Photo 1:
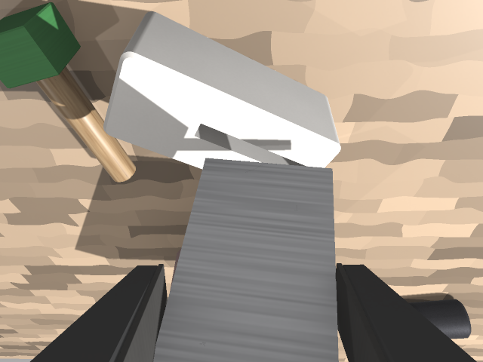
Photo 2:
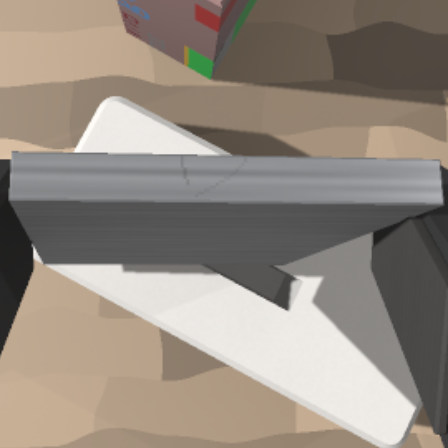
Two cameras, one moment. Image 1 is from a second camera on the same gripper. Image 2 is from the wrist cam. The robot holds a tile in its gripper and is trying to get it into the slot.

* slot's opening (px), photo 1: (253,152)
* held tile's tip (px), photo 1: (267,167)
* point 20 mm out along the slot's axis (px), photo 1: (253,191)
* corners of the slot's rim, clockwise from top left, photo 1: (200,123), (309,167), (300,177), (194,136)
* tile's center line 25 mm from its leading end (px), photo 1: (260,228)
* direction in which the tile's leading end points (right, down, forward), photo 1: [0.14, -0.79, 0.60]
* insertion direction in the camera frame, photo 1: [0.03, -0.72, 0.69]
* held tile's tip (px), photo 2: (166,251)
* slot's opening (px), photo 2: (192,241)
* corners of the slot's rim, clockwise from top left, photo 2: (97,171), (303,281), (288,311), (82,200)
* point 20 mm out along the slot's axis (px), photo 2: (192,241)
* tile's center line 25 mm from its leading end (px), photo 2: (180,235)
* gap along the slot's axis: 1.01 cm
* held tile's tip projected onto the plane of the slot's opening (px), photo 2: (167,250)
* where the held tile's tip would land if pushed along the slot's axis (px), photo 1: (266,148)

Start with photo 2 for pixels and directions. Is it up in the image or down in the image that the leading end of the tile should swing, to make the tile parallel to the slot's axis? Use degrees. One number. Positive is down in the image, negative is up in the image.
-6.5

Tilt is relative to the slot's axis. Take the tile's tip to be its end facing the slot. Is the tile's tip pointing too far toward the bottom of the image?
Yes

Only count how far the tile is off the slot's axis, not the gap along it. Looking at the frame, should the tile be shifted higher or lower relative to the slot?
Higher

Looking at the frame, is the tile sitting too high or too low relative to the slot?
Too low

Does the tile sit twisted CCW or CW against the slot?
It sits twisted 27.8° CCW.

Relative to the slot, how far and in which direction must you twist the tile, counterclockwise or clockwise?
Twist it 27.8° clockwise.

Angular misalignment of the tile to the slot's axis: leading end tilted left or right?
left

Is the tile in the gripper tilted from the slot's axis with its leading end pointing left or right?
left

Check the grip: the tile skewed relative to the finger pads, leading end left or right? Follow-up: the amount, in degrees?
7.5° left
